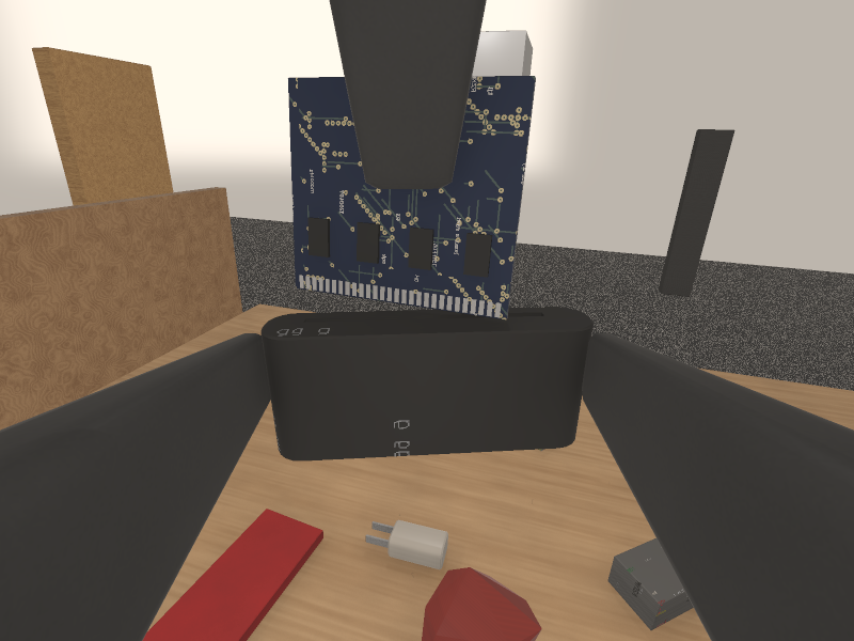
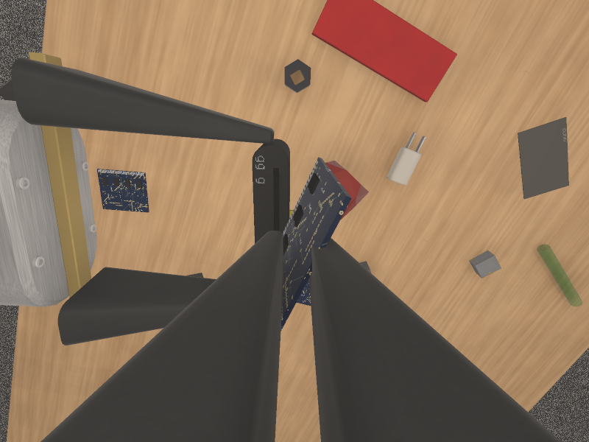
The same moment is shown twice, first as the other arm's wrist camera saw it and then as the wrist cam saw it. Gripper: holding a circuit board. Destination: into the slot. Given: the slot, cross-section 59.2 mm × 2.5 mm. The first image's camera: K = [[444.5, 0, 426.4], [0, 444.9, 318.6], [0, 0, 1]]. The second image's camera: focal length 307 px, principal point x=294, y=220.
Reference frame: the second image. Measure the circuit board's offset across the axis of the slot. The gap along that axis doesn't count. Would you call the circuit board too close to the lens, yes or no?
Yes
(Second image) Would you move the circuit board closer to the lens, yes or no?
No
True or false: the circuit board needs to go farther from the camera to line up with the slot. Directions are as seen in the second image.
True
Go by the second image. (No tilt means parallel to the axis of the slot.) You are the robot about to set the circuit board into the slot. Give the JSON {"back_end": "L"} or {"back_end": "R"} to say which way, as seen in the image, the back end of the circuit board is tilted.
{"back_end": "R"}
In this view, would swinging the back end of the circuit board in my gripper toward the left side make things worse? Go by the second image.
No
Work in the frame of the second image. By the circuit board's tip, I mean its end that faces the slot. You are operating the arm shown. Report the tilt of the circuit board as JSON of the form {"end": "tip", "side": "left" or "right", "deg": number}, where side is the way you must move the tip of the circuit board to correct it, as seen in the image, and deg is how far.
{"end": "tip", "side": "right", "deg": 4}
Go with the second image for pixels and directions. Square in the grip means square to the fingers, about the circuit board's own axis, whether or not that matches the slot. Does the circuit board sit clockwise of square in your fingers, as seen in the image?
Yes
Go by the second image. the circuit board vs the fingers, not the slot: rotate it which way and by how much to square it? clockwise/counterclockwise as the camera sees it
counterclockwise, 25°
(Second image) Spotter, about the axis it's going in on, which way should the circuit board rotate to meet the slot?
Counterclockwise
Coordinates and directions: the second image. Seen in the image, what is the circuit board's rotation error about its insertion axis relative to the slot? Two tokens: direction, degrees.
clockwise 23
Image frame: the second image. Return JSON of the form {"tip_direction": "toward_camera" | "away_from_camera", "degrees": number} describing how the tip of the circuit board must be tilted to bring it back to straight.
{"tip_direction": "away_from_camera", "degrees": 3}
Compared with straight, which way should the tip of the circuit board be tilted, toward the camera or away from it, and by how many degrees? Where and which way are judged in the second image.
Away from the camera, 3°
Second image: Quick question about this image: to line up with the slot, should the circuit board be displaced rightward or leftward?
It should be displaced leftward.
